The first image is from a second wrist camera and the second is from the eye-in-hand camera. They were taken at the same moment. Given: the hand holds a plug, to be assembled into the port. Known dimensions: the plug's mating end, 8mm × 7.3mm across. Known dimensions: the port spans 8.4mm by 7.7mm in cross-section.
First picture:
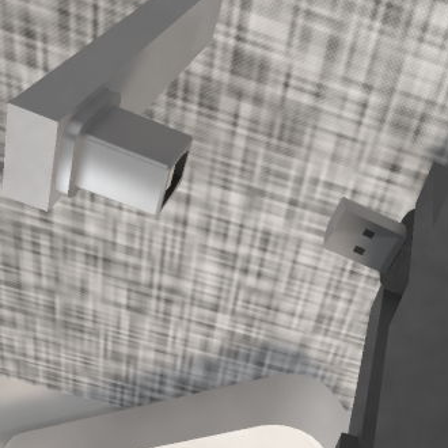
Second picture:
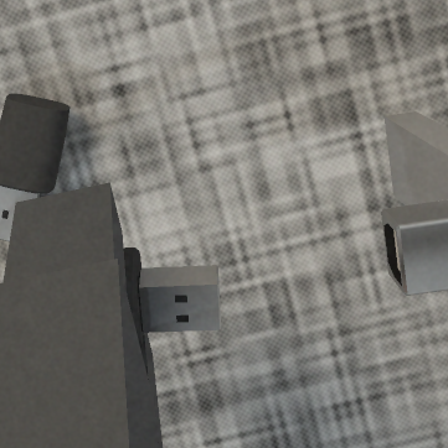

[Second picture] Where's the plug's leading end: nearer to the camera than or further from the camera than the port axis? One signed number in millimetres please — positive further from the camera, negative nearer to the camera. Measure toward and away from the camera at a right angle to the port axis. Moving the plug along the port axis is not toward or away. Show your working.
The second picture: tip at [219, 293], port at [392, 251]
The first picture: tip at [334, 218], port at [175, 176]
Let g be the gap along the axis, d the offset away from the second picture's camera, and s the offset downward in the second picture
s ≈ 2.6 mm
In the second picture it looks 26.1 mm out along the axis: 0.98 g + 0.2 d = 26.1
In the first picture it looks -3.1 mm across the axis (down is positive): -0.87 d - 0.5 s = -3.1
Solving: g = 26.2 mm, d = 2.1 mm
Answer: +2.1

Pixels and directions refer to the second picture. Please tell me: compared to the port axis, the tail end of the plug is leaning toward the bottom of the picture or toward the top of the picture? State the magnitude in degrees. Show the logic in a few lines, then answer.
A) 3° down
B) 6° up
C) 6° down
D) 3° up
Tip at [219, 293]
10 mm back along its center line: [153, 296]
If it were straight, that would be at [154, 302]
The difference has a component of 6.7 px toward the top of the picture
At about 6.69 px/mm, that's 6.7 / 6.69 = 1.0 mm
Its tail end leans asin(1.0 / 10) = 6° that way, so its tip points toward the bottom of the picture
Answer: B

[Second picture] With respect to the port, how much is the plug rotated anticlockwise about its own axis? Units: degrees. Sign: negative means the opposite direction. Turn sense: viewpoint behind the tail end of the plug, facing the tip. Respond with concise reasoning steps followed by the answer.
Across its tip, its midline runs from [218, 270] to [220, 315]
Matched to the port, that would run from [218, 268] to [220, 318]
So it's rolled about 14° clockwise
Answer: -14

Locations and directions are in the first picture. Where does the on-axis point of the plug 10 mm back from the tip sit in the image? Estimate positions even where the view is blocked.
[386, 241]

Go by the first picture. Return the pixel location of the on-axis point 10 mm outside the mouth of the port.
[235, 199]

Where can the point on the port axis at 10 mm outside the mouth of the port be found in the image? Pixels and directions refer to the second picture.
[325, 261]

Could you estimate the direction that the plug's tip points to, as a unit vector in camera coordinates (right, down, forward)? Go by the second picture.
[1.00, -0.05, -0.08]

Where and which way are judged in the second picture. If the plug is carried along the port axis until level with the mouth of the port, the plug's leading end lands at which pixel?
[392, 269]

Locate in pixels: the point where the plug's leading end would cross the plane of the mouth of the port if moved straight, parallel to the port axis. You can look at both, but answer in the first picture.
[182, 158]

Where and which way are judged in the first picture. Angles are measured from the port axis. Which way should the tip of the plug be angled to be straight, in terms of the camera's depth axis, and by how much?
Away from the camera, 5°

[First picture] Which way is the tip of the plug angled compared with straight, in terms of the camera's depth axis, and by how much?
Toward the camera, 5°

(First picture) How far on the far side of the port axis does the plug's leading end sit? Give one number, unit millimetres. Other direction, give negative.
-1.2

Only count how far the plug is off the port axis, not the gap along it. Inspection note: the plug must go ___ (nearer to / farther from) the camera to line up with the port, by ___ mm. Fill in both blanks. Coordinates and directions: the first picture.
Farther from, 1.2 mm
